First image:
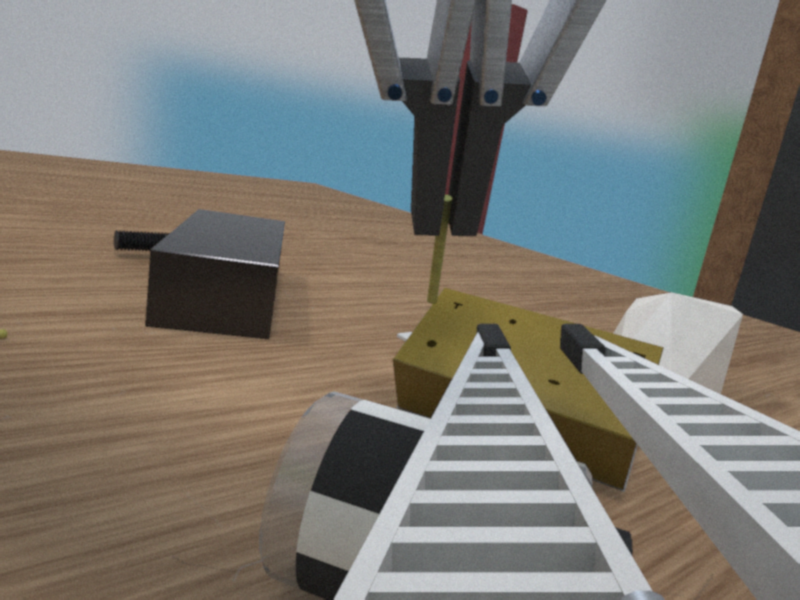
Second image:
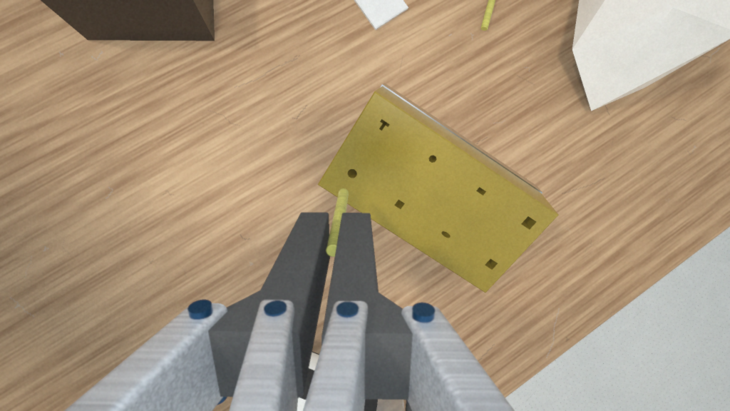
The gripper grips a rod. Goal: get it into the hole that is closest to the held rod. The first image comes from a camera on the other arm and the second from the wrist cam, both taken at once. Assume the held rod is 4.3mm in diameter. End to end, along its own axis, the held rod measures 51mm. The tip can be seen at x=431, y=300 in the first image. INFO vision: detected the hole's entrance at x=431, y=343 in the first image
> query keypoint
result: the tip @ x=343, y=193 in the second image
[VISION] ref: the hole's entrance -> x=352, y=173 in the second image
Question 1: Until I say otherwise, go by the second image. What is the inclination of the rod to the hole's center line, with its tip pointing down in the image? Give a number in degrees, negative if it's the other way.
-2
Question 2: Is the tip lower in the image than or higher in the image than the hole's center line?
lower
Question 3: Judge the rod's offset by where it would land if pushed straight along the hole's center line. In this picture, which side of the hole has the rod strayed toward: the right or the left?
It has strayed toward the right.
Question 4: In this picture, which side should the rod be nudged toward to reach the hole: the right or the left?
It should be nudged toward the left.
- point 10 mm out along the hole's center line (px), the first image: x=430, y=327
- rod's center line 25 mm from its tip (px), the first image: x=438, y=253
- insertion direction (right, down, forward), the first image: [0.07, 0.76, 0.64]
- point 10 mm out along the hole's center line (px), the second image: x=348, y=179
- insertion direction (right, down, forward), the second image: [0.15, -0.35, 0.92]
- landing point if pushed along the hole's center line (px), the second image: x=354, y=175
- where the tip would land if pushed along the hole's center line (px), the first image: x=434, y=345
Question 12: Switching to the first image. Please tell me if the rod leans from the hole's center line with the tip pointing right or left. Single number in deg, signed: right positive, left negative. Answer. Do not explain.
-8
